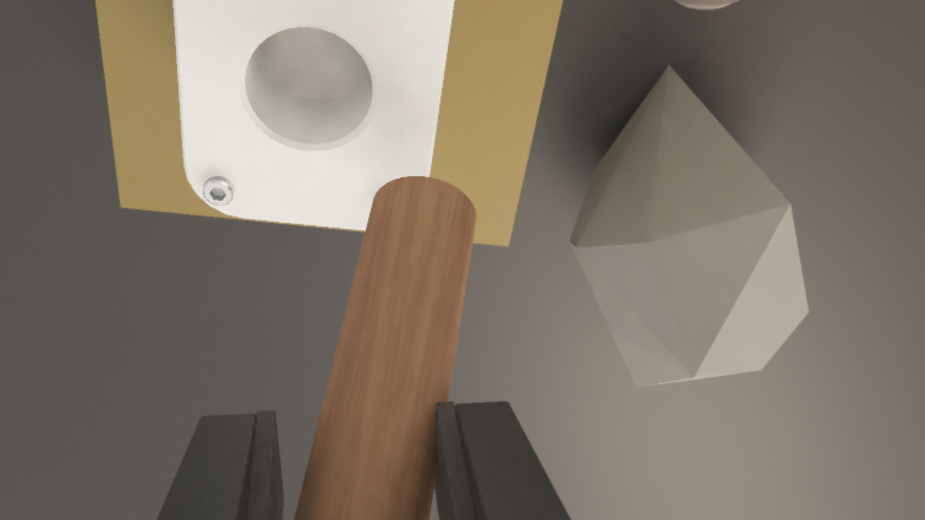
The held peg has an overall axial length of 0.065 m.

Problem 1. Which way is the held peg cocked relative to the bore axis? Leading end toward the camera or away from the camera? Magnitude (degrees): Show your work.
If it were straight, the held peg would be seen about 35° from end-on
It's seen about 49° from end-on
Its back end leans 49 - 35 = 14° away from the camera, so its leading end points toward the camera
=> Toward, 14 deg
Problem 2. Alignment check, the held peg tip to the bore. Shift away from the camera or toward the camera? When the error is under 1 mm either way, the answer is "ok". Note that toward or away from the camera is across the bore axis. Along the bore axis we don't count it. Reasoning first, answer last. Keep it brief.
Leading end at (424, 213), bore at (308, 90)
Gap along the axis ≈ 9.9 mm
Pushed straight in, it lands at (425, 176)
Its miss has a component of 69.7 px away from the camera
Scale that way ≈ 5.87 px/mm
Offset = 69.7 / 5.87 = 11.9 mm
=> Toward
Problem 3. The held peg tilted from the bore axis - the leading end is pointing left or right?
Right
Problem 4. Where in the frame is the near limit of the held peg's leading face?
(430, 177)
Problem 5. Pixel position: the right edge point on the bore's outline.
(372, 99)
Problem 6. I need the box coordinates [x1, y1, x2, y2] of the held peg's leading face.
[372, 176, 476, 247]
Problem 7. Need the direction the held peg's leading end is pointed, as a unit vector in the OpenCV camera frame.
[0.16, -0.81, 0.57]
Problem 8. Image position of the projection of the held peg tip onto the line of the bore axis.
(300, 125)
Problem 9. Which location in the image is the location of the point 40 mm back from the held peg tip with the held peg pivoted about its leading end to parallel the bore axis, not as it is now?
(418, 416)
